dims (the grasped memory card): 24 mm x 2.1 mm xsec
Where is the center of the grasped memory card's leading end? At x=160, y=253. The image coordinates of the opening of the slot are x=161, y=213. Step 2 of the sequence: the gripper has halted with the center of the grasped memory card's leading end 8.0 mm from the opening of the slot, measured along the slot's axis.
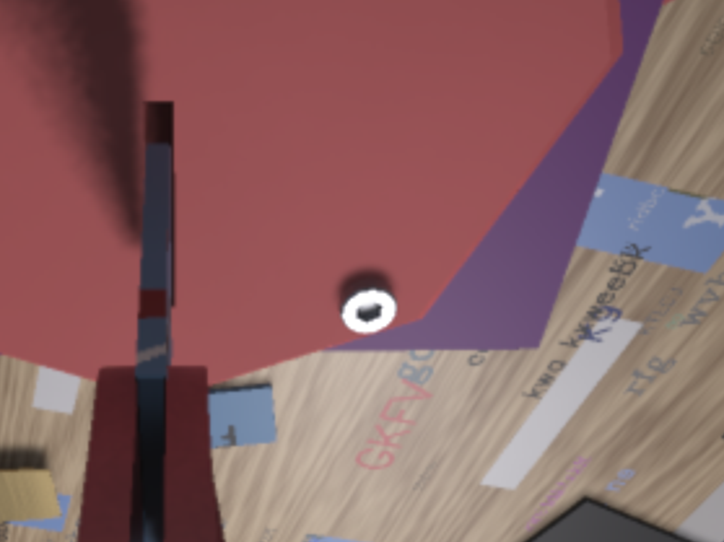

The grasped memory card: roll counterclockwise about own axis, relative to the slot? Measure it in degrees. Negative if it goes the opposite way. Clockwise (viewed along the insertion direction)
0
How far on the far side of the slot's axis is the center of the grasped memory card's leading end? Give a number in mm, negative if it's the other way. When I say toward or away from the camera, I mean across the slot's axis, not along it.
0
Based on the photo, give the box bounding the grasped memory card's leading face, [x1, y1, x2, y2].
[146, 142, 172, 344]
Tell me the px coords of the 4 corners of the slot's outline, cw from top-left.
x=143, y=101, x=173, y=100, x=175, y=306, x=150, y=307
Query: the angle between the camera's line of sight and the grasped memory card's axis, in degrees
35°
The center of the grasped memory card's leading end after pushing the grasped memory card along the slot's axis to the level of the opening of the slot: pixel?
x=161, y=209
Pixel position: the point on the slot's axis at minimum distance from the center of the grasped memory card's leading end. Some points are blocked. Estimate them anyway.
x=160, y=256
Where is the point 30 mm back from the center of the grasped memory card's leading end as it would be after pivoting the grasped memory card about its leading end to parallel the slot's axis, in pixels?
x=157, y=472
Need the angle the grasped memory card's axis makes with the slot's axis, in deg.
0°
